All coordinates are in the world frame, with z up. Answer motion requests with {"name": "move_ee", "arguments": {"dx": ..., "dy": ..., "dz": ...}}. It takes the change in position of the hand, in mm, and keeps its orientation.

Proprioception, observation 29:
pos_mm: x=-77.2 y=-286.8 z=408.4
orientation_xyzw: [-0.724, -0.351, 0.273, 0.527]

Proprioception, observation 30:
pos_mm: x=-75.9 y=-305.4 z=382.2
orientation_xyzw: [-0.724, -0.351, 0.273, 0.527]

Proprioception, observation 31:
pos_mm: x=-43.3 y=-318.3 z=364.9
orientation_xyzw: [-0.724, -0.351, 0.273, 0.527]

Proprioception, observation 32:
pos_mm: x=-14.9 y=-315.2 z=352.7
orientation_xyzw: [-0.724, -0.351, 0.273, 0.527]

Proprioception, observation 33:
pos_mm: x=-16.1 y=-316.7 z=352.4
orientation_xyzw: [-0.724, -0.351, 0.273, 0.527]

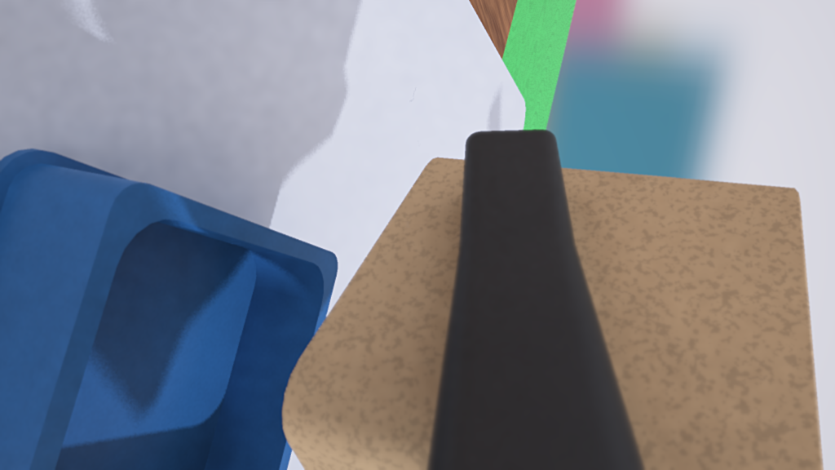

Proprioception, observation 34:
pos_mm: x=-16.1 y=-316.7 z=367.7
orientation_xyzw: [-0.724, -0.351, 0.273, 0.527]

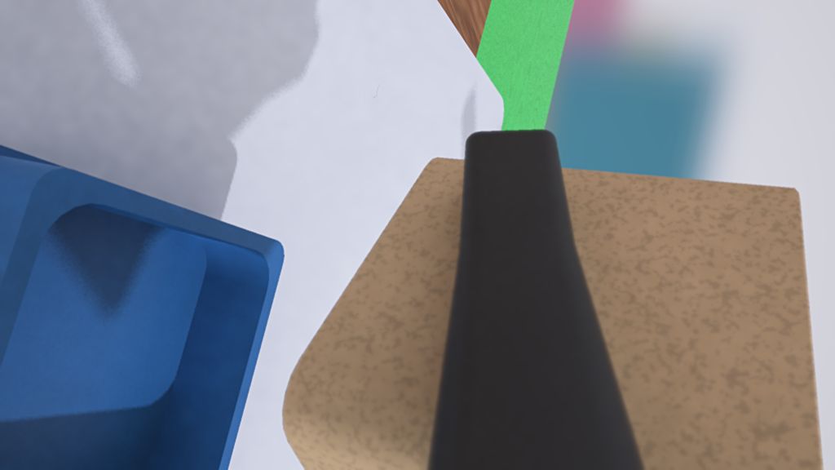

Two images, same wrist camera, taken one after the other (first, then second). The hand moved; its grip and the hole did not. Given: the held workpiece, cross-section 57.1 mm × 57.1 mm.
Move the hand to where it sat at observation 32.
{"name": "move_ee", "arguments": {"dx": 1.2, "dy": 1.5, "dz": -15.0}}

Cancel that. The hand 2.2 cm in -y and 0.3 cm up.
{"name": "move_ee", "arguments": {"dx": 0.0, "dy": -22.0, "dz": 3.0}}
